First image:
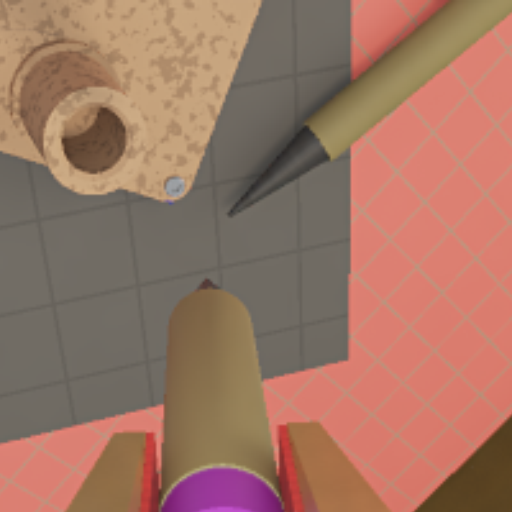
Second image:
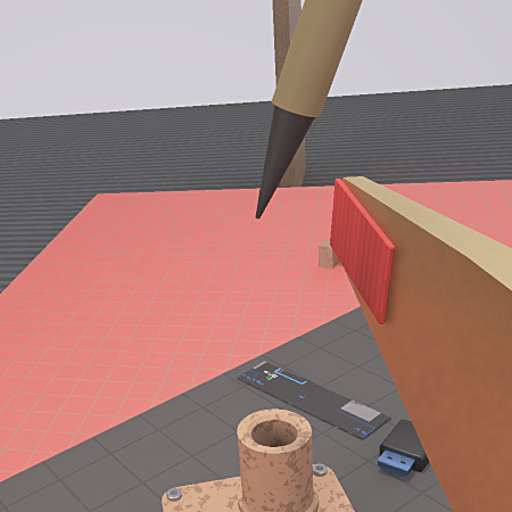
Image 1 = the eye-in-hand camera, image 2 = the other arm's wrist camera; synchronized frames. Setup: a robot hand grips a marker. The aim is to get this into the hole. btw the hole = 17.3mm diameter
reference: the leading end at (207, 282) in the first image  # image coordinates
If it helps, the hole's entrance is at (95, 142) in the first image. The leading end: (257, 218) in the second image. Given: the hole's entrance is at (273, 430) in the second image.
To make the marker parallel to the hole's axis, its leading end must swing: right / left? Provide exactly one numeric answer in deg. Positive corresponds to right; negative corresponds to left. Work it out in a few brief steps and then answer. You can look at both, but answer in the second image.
Leading end at (257, 218)
50 mm back along its center line: (311, 63)
If it were straight, that would be at (248, 58)
The difference has a component of 63.1 px right
At about 3.48 px/mm, that's 63.1 / 3.48 = 18.1 mm
Its tail end leans asin(18.1 / 50) = 21° that way, so its leading end points left
Answer: 21
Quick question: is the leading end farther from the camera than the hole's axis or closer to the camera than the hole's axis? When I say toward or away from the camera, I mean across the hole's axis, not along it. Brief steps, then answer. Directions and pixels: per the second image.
The second image: leading end at (257, 218), hole at (273, 430)
The first image: leading end at (207, 282), hole at (95, 142)
Let g be the gap along the axis, d the offset away from the second image's camera, and s the offset to the right in the second image
s ≈ -1.5 mm
In the second image it looks 67.8 mm out along the axis: 0.8 g + 0.59 d = 67.8
In the first image it looks 1.7 mm across the axis (right is positive): -0.93 d - 0.36 s = 1.7
Solving: g = 85.7 mm, d = -1.2 mm
Answer: closer
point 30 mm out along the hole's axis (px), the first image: (127, 185)
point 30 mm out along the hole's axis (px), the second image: (270, 361)
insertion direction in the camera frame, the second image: [0.12, 0.89, 0.44]
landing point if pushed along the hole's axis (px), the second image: (270, 432)
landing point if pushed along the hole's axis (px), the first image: (103, 141)
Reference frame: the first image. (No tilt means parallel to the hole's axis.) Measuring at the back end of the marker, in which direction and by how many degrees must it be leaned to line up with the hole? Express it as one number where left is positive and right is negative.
-17°
